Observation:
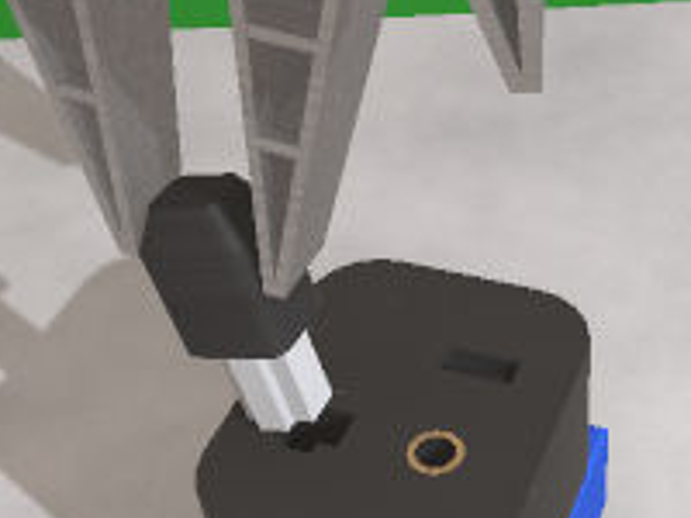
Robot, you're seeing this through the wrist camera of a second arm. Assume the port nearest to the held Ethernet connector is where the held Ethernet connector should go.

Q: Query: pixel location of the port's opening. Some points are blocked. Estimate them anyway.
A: [310, 422]
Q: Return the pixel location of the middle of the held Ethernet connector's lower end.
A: [291, 407]
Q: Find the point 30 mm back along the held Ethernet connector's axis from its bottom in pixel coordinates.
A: [218, 245]
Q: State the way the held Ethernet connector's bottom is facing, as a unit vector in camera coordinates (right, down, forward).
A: [0.22, 0.78, 0.59]
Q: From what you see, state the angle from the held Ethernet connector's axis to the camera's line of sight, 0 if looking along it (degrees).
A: 56°
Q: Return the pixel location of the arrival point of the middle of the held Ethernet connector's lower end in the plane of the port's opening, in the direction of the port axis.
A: [293, 415]
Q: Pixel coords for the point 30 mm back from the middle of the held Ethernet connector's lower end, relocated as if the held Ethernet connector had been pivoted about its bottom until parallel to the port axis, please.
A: [259, 259]
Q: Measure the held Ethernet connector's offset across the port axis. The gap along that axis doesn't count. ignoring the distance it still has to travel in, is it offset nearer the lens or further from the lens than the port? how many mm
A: further from the lens, 2.2 mm
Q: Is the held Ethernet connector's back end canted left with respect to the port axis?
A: Yes
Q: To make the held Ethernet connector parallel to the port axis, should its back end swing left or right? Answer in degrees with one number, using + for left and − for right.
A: -10
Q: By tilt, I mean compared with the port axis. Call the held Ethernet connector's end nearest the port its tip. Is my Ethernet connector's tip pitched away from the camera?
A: No.
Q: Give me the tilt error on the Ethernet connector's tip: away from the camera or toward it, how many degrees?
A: Toward the camera, 12°
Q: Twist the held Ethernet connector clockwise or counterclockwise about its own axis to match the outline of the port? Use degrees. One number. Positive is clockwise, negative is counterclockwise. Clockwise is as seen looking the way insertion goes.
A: 0
